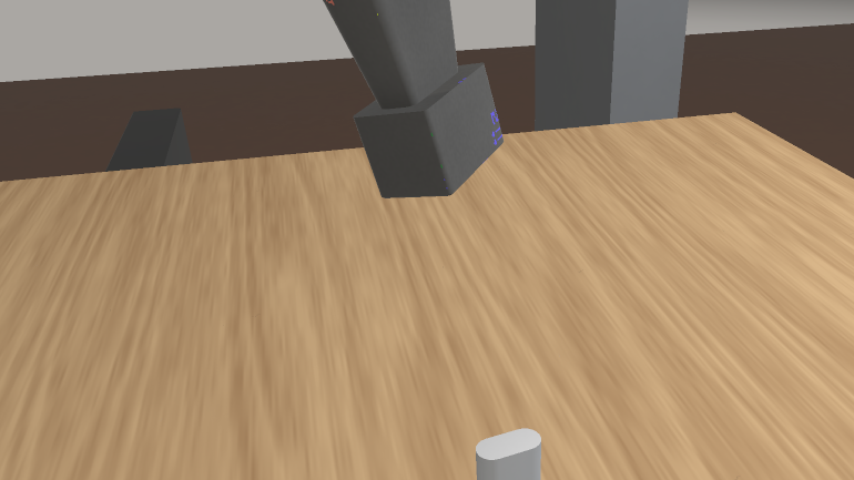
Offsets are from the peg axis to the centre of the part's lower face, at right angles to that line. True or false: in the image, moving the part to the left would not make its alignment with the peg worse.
False
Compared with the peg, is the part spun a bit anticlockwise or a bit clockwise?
anticlockwise
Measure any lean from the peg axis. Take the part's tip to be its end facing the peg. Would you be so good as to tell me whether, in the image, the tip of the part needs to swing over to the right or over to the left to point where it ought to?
It needs to swing 13° over to the left.
